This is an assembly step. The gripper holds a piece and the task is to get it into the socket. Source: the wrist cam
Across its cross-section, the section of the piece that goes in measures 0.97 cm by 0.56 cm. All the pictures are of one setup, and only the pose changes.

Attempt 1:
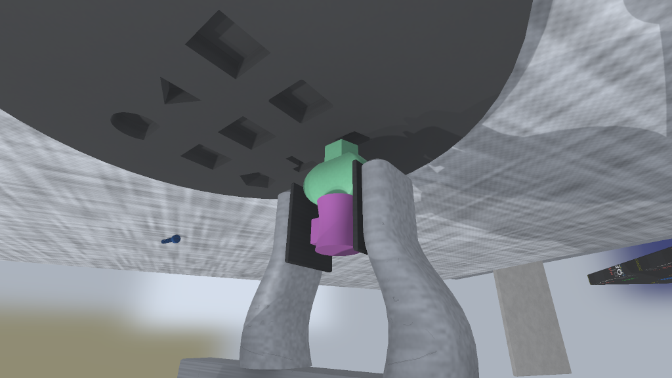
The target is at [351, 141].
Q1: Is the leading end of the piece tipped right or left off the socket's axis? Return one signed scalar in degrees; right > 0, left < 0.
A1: 0
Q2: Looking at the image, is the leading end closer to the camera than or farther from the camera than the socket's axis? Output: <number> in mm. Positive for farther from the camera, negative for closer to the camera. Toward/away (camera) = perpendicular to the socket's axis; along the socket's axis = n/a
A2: -1.2
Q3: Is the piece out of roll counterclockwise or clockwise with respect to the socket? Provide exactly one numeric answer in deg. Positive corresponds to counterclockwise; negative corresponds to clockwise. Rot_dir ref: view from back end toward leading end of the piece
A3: 0
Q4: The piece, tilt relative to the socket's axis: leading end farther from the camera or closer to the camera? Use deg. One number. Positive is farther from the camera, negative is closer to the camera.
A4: 0

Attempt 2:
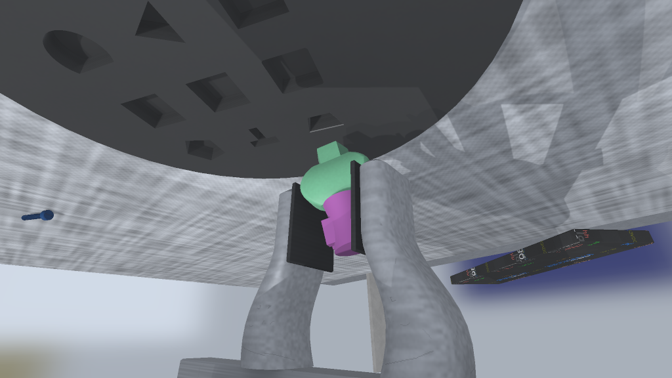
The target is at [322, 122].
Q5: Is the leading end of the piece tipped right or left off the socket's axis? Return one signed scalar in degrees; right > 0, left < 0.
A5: -12
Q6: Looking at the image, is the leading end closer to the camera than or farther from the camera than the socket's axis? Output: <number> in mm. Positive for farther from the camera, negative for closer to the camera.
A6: -0.6
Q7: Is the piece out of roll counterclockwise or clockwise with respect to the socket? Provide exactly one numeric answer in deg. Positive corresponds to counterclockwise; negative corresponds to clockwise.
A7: 1
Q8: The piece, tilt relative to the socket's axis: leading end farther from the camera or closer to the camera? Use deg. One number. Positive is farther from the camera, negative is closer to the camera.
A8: 4

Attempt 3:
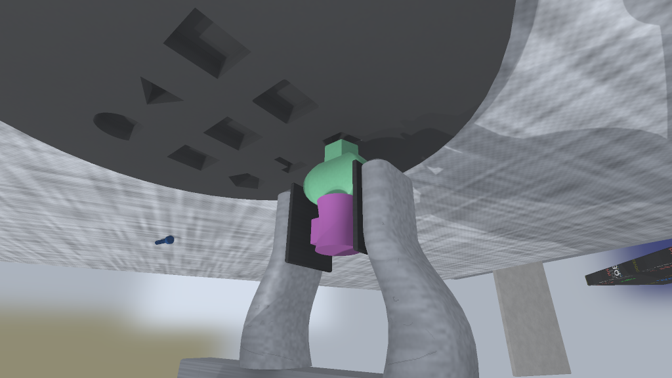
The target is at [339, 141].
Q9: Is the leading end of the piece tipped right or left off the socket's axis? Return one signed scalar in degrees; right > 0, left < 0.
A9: 0
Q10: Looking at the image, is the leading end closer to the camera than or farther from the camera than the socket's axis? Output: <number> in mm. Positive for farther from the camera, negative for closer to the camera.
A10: 0.0
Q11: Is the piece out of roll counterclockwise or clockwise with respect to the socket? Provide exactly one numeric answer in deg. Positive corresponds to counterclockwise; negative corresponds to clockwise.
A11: 0
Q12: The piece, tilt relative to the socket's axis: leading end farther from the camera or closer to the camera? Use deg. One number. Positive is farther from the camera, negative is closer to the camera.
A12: 0

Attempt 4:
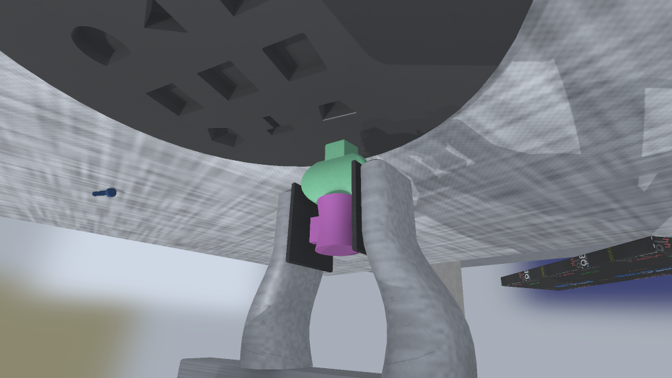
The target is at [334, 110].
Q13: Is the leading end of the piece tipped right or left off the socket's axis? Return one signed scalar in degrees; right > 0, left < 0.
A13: -4
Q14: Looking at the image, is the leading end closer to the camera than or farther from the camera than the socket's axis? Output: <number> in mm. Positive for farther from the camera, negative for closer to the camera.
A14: 1.9
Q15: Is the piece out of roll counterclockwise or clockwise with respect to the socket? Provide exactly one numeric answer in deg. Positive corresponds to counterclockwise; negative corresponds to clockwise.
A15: 2
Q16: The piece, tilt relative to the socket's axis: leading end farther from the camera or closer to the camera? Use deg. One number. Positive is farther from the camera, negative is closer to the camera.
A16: 2

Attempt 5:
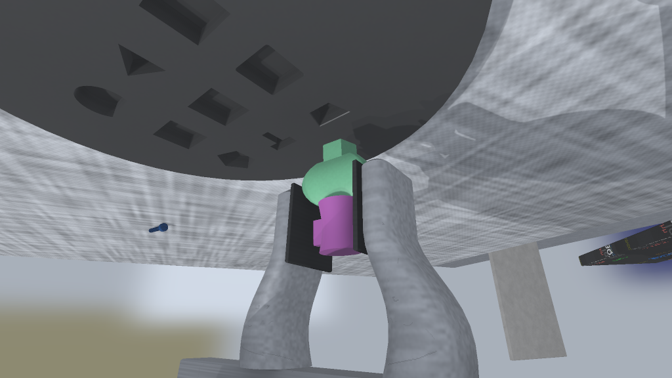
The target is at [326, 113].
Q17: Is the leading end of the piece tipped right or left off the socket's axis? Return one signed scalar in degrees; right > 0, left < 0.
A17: -2
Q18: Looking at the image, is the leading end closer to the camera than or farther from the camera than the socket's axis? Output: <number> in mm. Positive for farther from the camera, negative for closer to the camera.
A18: 3.4
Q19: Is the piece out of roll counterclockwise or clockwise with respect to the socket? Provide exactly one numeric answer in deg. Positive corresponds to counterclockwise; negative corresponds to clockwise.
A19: -6
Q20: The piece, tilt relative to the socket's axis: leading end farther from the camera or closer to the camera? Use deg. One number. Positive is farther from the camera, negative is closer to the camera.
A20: -2

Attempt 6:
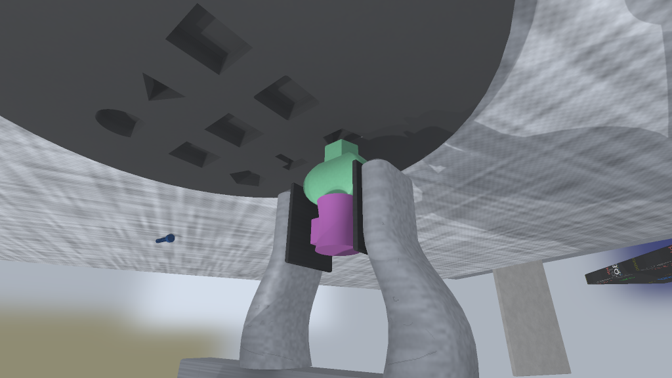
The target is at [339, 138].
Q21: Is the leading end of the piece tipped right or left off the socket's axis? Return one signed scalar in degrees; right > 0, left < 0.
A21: 0
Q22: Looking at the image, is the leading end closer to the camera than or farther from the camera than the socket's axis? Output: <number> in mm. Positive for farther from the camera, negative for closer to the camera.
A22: 0.1
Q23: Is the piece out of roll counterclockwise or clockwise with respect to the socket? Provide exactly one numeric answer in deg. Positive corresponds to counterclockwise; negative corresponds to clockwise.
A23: 0
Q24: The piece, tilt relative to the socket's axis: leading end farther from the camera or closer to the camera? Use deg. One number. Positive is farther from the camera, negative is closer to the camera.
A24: 0

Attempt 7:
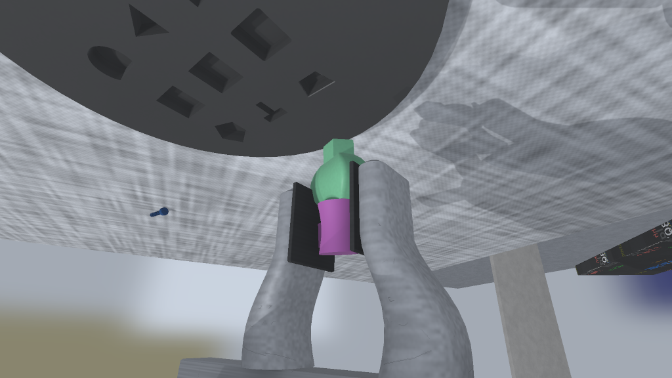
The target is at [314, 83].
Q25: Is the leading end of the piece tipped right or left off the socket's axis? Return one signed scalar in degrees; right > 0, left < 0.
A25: -5
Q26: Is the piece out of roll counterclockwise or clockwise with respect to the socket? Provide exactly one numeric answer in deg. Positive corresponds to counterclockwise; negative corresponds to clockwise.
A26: 23
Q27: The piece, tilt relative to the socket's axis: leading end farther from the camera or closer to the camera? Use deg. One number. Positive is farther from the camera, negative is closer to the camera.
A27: -10

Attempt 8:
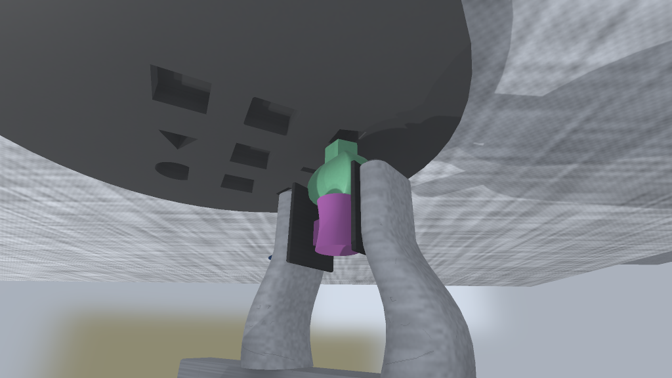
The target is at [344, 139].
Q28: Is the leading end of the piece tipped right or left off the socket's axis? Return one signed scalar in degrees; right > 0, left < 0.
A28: 0
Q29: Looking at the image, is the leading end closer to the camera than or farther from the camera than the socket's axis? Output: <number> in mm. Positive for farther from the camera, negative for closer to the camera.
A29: 3.4
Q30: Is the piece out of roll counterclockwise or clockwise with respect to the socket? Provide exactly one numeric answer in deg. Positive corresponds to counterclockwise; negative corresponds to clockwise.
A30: -12
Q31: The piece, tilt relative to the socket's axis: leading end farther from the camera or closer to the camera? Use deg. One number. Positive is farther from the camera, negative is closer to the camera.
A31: 0
